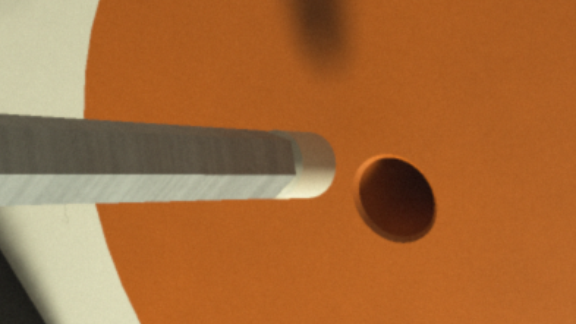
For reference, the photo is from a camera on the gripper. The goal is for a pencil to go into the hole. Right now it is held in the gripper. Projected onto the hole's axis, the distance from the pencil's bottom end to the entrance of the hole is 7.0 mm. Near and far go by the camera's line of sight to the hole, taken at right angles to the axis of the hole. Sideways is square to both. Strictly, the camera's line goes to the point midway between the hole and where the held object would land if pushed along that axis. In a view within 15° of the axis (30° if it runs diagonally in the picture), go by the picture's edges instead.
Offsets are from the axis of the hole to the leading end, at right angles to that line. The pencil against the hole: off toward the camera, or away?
away
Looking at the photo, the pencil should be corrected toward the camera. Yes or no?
Yes
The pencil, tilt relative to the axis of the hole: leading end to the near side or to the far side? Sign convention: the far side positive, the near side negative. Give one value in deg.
11
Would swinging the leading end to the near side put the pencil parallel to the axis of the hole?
yes
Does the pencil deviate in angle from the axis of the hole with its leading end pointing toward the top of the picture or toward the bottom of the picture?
down
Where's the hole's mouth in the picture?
(393, 199)
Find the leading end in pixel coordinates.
(312, 164)
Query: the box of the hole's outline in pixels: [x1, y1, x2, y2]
[356, 159, 432, 238]
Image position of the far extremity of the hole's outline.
(365, 218)
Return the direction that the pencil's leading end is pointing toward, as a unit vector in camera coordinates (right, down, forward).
[0.57, 0.00, 0.82]
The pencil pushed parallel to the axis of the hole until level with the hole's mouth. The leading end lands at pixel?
(341, 146)
